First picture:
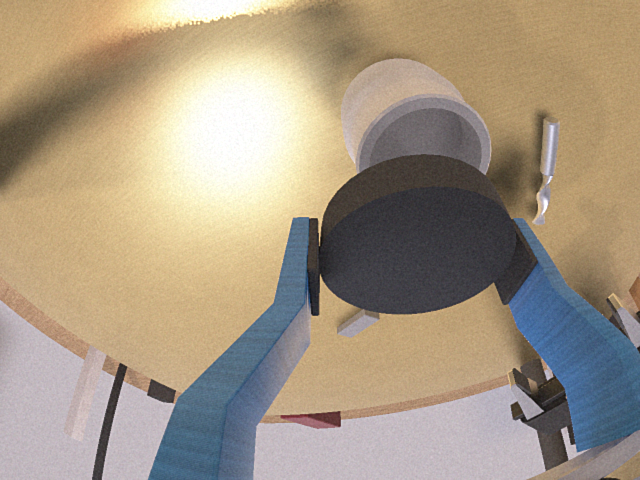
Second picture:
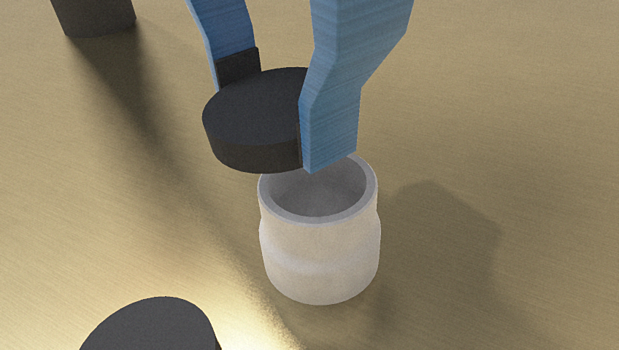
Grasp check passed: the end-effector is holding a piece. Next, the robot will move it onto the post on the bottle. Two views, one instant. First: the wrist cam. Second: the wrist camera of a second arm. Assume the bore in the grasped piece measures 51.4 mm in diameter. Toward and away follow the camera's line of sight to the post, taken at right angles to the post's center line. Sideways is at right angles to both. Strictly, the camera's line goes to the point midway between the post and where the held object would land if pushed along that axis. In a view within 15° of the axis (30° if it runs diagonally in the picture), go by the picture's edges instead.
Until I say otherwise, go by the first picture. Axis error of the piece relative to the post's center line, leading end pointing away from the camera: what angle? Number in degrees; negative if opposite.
-1
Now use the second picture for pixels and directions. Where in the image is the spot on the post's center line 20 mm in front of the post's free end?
(314, 142)
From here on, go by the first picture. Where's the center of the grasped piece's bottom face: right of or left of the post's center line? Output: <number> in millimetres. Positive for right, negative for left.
-13.0
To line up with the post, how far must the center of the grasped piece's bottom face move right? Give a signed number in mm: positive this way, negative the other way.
+13.0
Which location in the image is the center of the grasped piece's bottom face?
(414, 233)
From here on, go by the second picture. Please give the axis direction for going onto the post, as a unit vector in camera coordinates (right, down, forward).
[0.05, 0.76, 0.65]
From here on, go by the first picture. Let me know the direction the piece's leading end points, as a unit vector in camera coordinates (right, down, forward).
[0.07, -0.75, 0.66]
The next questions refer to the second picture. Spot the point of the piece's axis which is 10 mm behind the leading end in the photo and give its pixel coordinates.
(275, 107)
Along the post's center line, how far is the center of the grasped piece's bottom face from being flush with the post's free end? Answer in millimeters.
25.3 mm
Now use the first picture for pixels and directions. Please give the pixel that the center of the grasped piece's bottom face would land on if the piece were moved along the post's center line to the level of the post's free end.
(397, 184)
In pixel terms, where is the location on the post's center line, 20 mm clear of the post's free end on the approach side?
(446, 198)
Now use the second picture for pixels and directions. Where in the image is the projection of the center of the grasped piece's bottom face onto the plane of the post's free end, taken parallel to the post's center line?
(286, 178)
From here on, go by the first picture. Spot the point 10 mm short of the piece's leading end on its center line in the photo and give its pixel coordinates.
(418, 260)
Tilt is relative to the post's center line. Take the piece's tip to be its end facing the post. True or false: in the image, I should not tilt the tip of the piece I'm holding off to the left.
False
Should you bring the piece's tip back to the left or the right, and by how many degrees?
The left, 5°
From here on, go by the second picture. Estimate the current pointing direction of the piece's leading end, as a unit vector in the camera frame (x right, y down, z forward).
[0.14, 0.76, 0.63]
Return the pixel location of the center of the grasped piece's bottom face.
(280, 129)
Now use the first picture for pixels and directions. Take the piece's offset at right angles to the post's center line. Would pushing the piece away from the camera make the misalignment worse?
Yes
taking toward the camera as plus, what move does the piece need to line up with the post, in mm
+2.8 mm
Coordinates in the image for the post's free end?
(428, 164)
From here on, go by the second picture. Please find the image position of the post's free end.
(316, 181)
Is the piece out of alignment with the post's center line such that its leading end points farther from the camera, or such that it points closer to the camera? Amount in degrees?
closer, 1 degree
